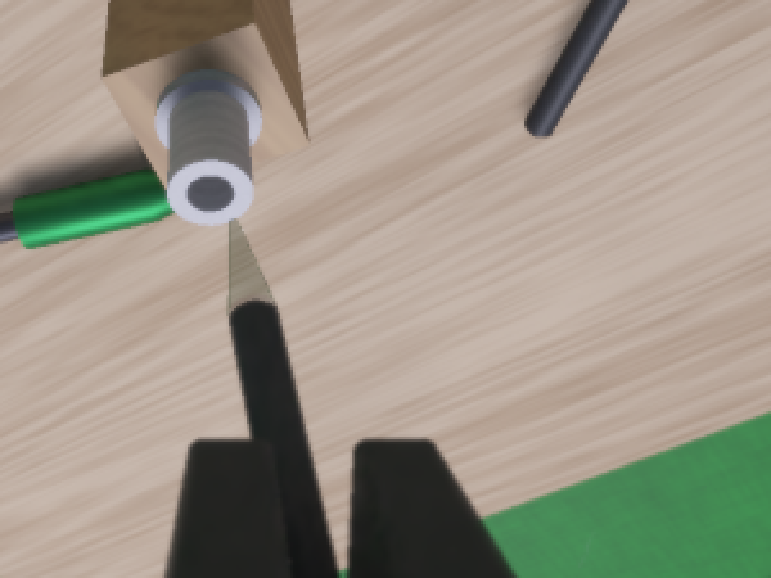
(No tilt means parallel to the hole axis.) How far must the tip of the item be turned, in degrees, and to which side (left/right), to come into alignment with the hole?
6 degrees, right

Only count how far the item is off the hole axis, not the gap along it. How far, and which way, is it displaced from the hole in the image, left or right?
3.0 mm right

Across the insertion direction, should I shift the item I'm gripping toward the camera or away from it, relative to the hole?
I should shift it away from the camera.

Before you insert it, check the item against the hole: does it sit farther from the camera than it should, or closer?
Closer

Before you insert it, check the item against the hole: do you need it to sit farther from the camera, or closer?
Farther
